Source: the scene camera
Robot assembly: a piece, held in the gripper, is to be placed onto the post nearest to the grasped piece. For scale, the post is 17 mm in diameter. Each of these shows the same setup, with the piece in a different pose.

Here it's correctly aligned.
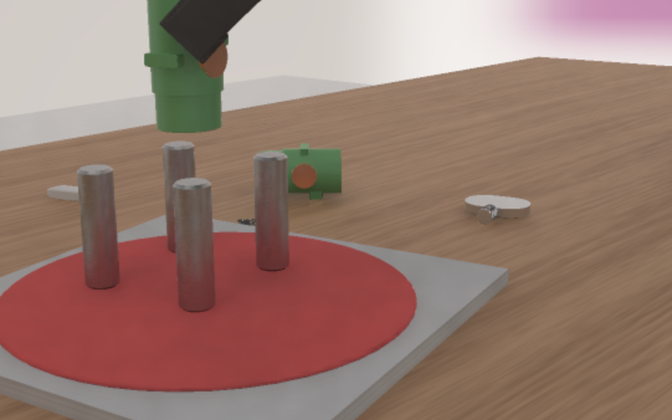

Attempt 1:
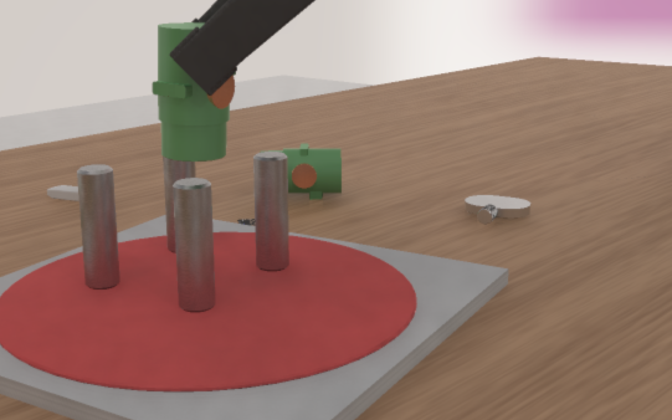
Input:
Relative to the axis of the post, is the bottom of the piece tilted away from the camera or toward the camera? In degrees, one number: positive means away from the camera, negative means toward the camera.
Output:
1
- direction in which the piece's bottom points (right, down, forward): [-0.02, 0.97, 0.26]

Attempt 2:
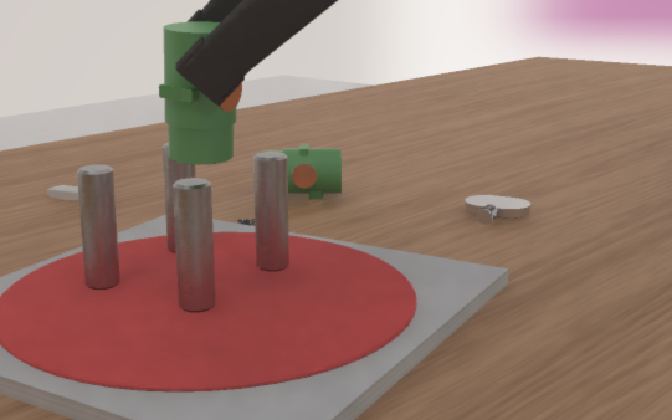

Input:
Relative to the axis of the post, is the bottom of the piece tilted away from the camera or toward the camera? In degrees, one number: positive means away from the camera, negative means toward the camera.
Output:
4
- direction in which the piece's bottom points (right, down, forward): [-0.02, 0.95, 0.31]

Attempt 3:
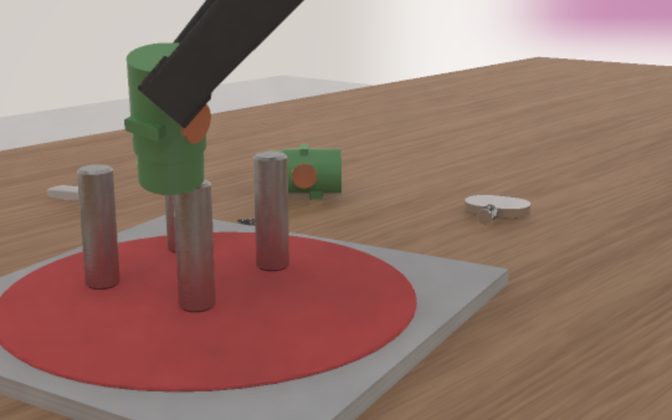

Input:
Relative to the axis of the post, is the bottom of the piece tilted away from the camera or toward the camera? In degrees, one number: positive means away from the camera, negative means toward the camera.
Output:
16
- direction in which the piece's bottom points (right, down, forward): [0.00, 0.86, 0.50]

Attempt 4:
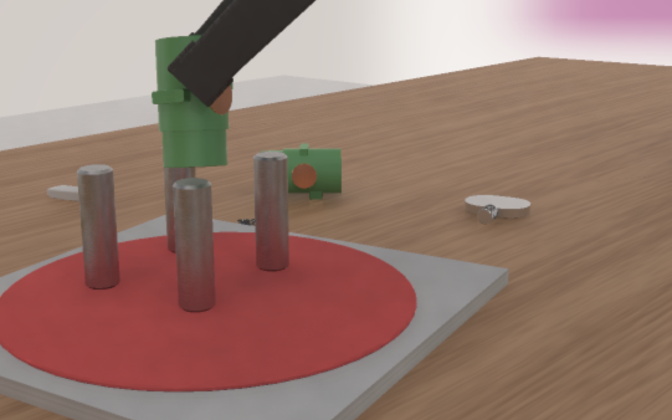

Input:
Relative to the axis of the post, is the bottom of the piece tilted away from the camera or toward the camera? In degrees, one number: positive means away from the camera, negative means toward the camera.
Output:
-12
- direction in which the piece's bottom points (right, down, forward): [0.04, 1.00, 0.05]
